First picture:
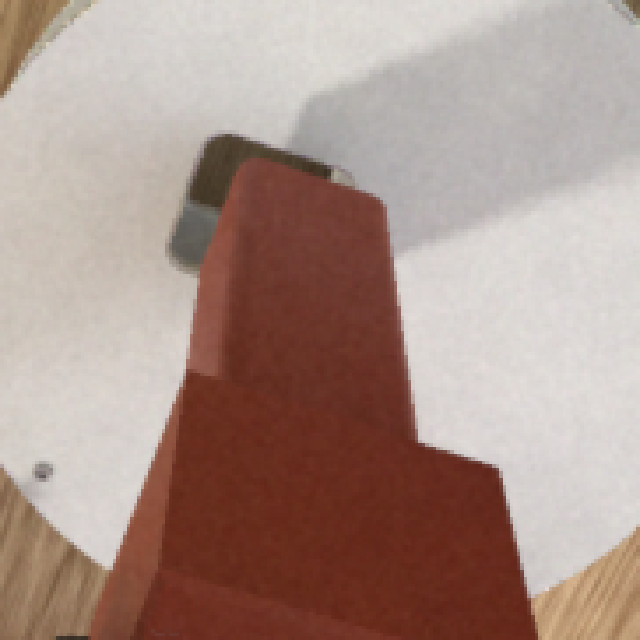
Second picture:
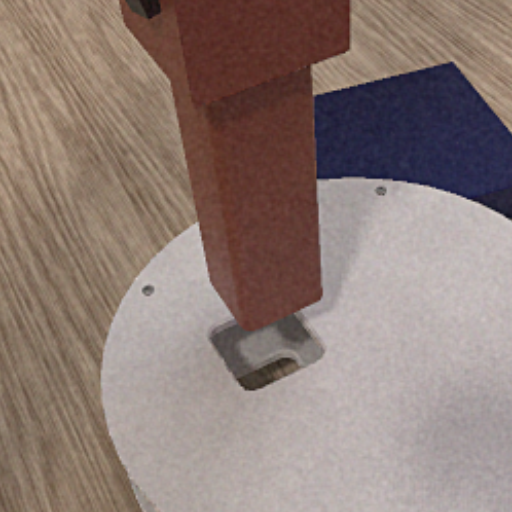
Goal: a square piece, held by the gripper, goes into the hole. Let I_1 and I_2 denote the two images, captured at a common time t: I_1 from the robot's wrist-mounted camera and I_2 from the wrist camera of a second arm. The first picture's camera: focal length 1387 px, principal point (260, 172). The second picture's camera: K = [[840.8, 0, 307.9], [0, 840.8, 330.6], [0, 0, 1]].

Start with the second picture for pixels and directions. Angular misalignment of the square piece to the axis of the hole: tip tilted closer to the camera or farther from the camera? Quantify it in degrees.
0 degrees

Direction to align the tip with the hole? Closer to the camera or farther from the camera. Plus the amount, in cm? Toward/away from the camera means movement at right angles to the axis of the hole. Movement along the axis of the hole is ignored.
closer, 0.7 cm
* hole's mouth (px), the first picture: (260, 221)
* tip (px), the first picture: (292, 244)
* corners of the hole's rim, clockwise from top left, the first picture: (211, 129), (359, 178), (306, 308), (164, 262)
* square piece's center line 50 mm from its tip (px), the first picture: (290, 385)
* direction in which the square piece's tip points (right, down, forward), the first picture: [0.03, -0.38, 0.92]
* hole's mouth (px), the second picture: (266, 341)
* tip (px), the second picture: (265, 286)
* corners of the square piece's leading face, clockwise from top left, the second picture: (205, 276), (283, 242), (327, 297), (246, 334)
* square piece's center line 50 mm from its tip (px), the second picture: (250, 164)
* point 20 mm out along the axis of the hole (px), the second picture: (260, 301)
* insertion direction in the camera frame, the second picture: [0.05, 0.63, 0.77]
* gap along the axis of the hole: 1.9 cm
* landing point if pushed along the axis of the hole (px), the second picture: (270, 324)
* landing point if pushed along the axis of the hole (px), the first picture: (292, 203)

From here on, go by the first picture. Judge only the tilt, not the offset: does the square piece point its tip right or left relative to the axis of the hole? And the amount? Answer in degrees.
0 degrees

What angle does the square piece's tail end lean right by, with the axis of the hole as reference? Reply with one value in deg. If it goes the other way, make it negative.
0
